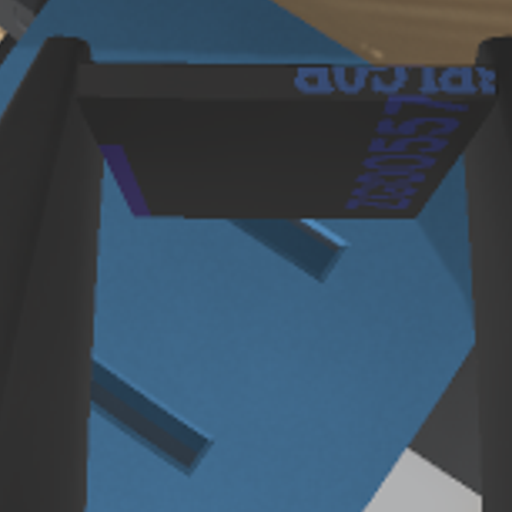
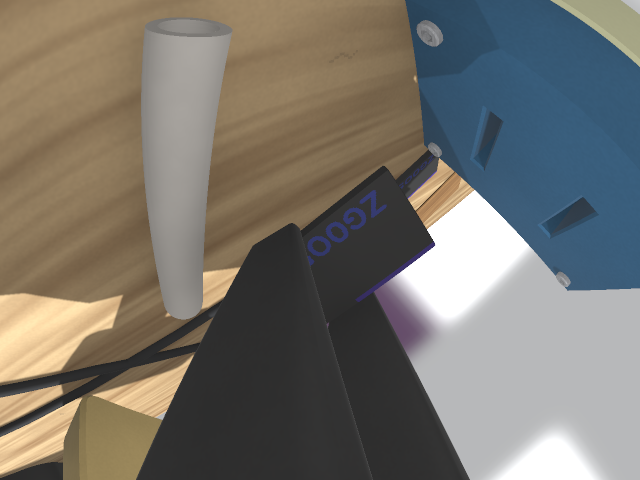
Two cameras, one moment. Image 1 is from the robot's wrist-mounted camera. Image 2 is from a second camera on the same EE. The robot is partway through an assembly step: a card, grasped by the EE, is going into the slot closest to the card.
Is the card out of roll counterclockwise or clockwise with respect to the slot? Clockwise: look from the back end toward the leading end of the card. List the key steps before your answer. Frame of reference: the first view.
Across its leading end, its midline runs from (134, 205) to (414, 207)
Matched to the slot, that would run from (160, 131) to (393, 284)
So it's rolled about 34° counterclockwise
So: counterclockwise
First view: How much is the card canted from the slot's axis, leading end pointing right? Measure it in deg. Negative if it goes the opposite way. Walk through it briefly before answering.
Leading end at (274, 207)
30 mm back along its center line: (287, 92)
If it were straight, that would be at (261, 151)
The difference has a component of 24.8 px right
At about 17.49 px/mm, that's 24.8 / 17.49 = 1.4 mm
Its back end leans asin(1.4 / 30) = 3° that way, so its leading end points left
So: -3
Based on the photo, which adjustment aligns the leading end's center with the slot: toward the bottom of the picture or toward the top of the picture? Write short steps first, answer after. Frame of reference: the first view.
Leading end at (274, 207), slot at (232, 194)
Gap along the axis ≈ 24.5 mm
Pushed straight in, it lands at (280, 231)
Its miss has a component of 36.9 px toward the bottom of the picture
Scale that way ≈ 9.13 px/mm
Offset = 36.9 / 9.13 = 4.0 mm
So: up
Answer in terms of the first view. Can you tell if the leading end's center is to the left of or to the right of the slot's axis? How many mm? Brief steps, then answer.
Leading end at (274, 207), slot at (232, 194)
Gap along the axis ≈ 24.5 mm
Pushed straight in, it lands at (280, 231)
Its miss has a component of 48.6 px right
Scale that way ≈ 9.19 px/mm
Offset = 48.6 / 9.19 = 5.3 mm
So: 5.3 mm right
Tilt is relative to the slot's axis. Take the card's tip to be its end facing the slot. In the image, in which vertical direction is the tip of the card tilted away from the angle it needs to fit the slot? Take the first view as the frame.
Down
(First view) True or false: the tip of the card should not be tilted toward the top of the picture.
False
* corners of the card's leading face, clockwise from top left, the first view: (134, 193), (414, 195), (415, 219), (133, 217)
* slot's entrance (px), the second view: (484, 143)
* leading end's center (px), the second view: (413, 209)
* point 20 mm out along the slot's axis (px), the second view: (427, 201)
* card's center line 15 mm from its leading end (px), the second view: (354, 254)
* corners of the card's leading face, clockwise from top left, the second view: (383, 164), (388, 169), (436, 244), (431, 239)
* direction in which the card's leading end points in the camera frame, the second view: [0.77, -0.60, -0.20]
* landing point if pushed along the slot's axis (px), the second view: (489, 131)
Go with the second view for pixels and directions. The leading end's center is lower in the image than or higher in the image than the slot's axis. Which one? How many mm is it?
1.0 mm higher
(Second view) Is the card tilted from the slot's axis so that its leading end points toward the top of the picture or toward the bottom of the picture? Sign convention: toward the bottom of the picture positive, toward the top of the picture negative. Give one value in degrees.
7
